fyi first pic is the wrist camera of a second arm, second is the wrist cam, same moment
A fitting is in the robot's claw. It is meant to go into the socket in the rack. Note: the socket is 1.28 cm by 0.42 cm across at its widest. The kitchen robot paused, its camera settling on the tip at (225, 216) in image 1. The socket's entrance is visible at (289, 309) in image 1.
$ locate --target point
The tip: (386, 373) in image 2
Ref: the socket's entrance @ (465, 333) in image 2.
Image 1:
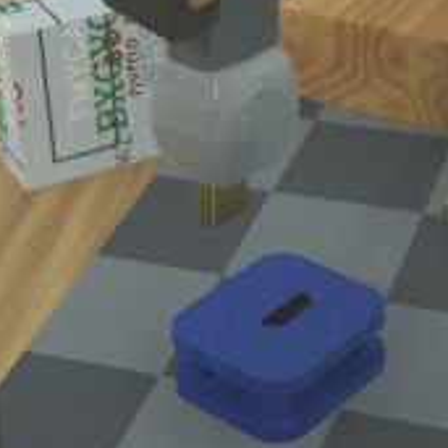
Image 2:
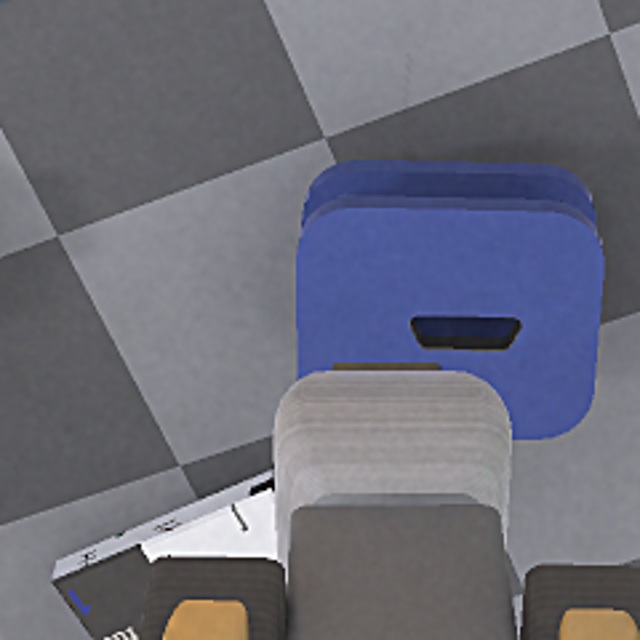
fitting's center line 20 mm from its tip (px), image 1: (224, 116)
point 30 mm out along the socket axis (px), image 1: (286, 172)
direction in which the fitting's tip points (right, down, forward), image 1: [0.00, 0.87, 0.50]
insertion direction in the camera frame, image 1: [0.03, 0.85, 0.53]
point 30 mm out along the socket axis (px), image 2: (470, 470)
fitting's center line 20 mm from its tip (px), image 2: (391, 476)
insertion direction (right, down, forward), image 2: [0.02, -0.49, 0.87]
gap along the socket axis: 22.4 mm
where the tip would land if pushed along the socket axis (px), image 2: (390, 278)
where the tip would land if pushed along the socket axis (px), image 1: (230, 318)

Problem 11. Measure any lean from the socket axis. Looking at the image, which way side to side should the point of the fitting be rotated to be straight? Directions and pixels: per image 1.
Right

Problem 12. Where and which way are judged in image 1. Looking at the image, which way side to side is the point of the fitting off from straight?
Left

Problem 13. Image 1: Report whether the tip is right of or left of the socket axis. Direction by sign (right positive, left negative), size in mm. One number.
-11.1

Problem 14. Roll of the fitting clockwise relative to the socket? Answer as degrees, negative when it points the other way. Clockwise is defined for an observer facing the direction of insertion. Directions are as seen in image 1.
0

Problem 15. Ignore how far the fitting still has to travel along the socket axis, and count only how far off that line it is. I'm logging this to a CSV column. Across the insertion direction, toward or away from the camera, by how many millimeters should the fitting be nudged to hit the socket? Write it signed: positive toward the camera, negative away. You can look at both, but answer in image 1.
-2.0

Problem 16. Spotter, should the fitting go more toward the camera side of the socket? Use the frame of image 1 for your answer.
No

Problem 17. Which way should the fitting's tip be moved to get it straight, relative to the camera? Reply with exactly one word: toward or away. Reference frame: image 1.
away

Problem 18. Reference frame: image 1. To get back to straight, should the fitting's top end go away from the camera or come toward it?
Toward
